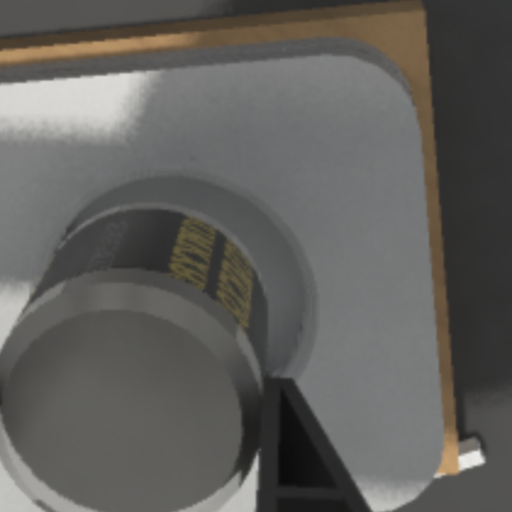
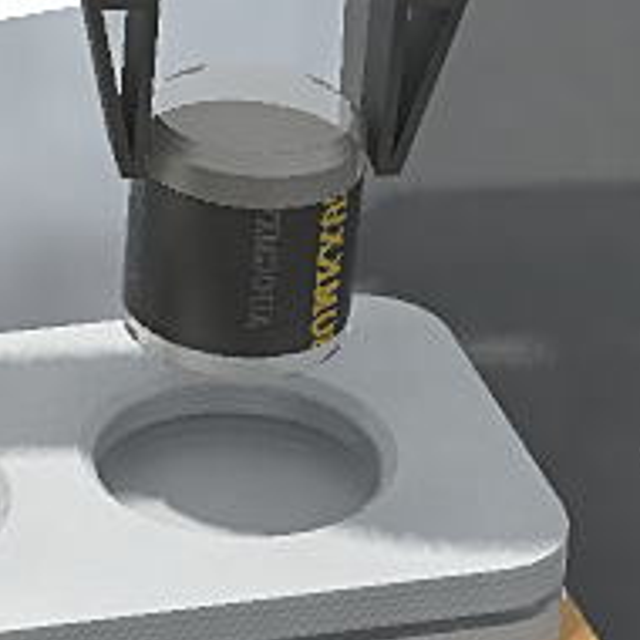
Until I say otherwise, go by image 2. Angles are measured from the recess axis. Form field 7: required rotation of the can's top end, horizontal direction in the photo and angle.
Left, 2°
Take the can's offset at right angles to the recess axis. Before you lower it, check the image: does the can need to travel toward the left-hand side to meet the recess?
No
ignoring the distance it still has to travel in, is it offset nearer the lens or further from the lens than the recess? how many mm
further from the lens, 6 mm
